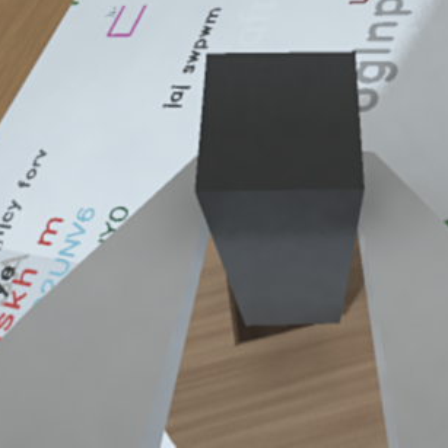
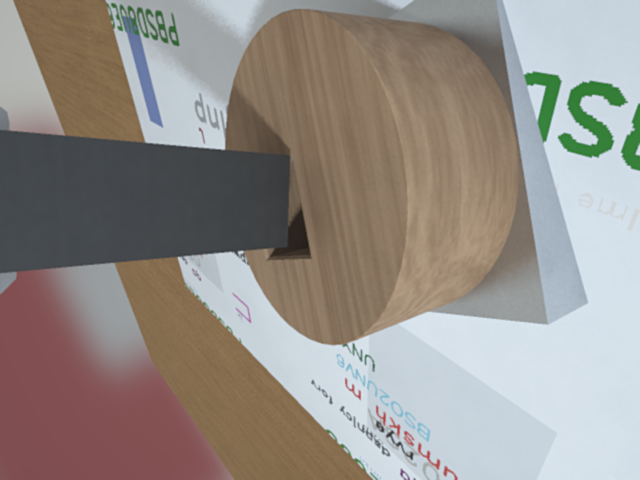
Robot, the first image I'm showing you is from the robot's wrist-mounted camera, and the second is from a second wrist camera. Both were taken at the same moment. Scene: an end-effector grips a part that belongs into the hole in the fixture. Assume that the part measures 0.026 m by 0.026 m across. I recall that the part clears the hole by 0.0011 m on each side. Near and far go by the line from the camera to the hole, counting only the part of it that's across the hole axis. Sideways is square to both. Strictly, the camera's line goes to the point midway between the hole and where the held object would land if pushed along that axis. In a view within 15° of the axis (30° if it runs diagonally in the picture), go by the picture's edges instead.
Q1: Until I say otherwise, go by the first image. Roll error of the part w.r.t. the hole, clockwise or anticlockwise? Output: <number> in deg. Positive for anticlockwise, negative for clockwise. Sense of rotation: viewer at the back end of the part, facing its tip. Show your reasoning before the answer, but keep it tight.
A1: Across its tip, its midline runs from [247, 278] to [338, 276]
Matched to the hole, that would run from [248, 287] to [336, 267]
So it's rolled about 12° clockwise
=> -12
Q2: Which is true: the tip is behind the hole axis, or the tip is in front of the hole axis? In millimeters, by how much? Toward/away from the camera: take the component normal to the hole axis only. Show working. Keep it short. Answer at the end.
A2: The first image: tip at [292, 277], hole at [278, 282]
The second image: tip at [262, 199], hole at [277, 213]
Let g be the gap along the axis, d the offset away from the first image's camera, and s the offset to the right in the first image
s ≈ 4.5 mm
In the first image it looks -0.6 mm out along the axis: 0.44 g + 0.9 d - 0.02 s = -0.6
In the second image it looks 3.9 mm out along the axis: 0.88 g + 0.46 d + 0.1 s = 3.9
Solving: g = 5.7 mm, d = -3.3 mm
=> 3.3 mm in front
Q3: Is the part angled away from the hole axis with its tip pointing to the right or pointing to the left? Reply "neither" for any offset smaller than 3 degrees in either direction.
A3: Left
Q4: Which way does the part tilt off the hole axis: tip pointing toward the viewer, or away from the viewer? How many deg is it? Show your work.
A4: If it were straight, the part would be seen about 26° from end-on
It's seen about 16° from end-on
Its back end leans 26 - 16 = 10° toward the viewer, so its tip points away from the viewer
=> 10 degrees away
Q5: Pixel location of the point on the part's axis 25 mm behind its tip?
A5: [290, 249]
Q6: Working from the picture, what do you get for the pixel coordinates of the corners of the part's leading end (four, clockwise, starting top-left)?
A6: [249, 234], [336, 233], [340, 323], [245, 325]
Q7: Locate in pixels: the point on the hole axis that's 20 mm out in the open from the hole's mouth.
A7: [264, 252]
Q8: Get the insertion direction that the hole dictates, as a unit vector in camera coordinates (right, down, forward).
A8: [0.14, 0.63, 0.77]
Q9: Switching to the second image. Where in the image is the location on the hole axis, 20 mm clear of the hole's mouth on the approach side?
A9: [218, 223]
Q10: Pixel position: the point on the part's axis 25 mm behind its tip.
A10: [185, 198]
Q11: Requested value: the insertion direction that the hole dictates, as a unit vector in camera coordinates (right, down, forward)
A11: [0.82, -0.18, 0.54]
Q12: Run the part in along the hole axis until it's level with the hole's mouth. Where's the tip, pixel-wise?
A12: [278, 196]
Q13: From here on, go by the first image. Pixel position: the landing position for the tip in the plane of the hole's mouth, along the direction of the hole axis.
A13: [296, 285]
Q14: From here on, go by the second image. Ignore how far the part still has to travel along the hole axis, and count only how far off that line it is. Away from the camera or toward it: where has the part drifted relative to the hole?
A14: Toward it
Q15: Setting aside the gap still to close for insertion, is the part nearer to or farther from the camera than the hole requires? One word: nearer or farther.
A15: nearer
